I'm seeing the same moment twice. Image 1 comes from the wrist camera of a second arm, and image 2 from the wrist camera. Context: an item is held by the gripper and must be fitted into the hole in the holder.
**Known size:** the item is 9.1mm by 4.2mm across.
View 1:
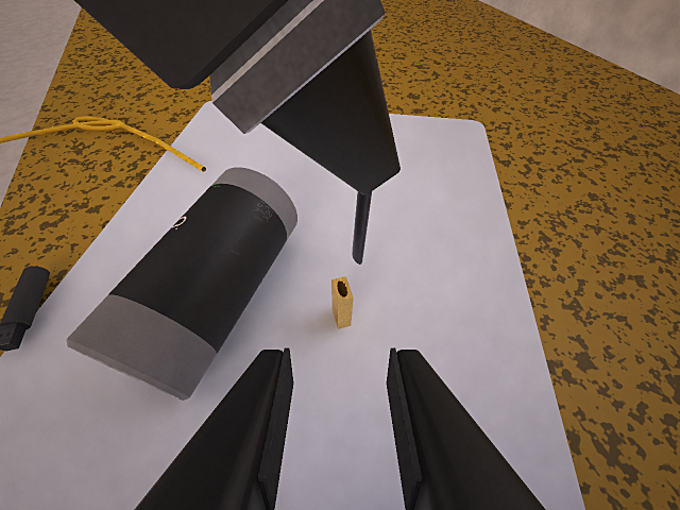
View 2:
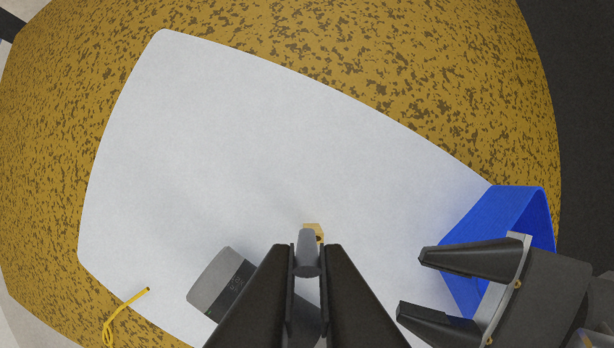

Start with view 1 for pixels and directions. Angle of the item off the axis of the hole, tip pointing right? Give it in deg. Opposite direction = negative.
-1
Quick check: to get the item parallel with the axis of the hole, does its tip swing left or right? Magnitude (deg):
1 deg right
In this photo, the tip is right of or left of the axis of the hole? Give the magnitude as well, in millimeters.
6.3 mm right
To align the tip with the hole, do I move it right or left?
Left
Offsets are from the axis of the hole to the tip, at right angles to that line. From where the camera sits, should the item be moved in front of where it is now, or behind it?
in front
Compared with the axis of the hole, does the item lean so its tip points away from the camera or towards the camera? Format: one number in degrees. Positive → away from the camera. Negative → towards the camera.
-3
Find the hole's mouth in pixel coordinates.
[342, 288]
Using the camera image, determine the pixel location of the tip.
[357, 256]
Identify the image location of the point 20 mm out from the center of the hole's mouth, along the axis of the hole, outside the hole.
[342, 265]
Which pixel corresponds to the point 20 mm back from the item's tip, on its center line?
[360, 226]
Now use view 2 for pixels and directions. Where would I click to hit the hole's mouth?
[314, 238]
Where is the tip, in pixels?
[306, 231]
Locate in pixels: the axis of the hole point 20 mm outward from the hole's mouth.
[316, 248]
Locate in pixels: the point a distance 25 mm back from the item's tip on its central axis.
[306, 241]
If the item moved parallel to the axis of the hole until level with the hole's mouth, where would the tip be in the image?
[305, 225]
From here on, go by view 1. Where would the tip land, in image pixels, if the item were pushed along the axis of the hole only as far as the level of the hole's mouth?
[355, 275]
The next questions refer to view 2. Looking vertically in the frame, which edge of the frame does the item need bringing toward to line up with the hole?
The bottom edge
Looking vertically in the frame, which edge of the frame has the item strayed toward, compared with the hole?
The top edge
